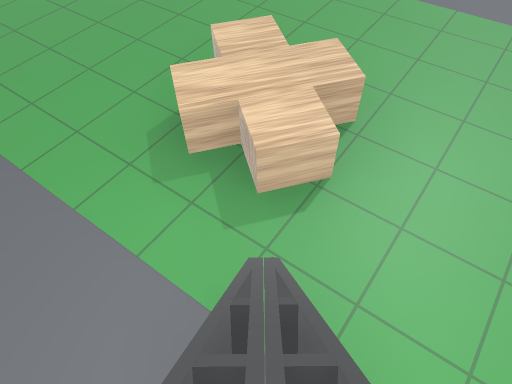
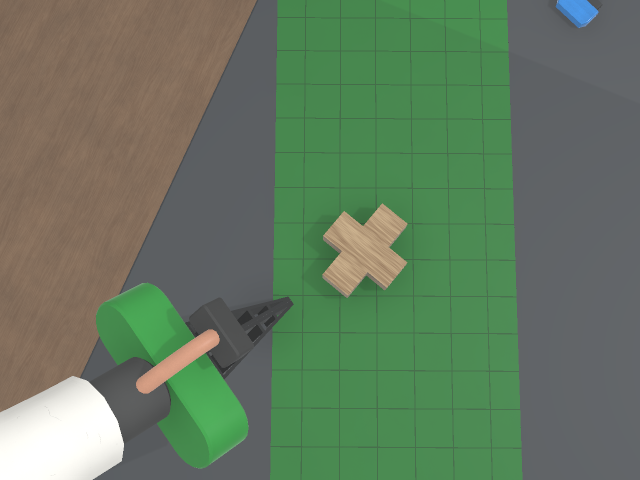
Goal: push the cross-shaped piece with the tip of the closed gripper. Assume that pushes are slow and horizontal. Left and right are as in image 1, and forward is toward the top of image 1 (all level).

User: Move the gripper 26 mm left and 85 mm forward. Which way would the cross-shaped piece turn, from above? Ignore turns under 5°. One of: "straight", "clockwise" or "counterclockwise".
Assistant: clockwise

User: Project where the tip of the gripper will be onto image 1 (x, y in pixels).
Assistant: [201, 98]

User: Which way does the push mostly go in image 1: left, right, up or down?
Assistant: up

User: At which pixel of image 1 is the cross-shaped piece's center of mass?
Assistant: [265, 93]
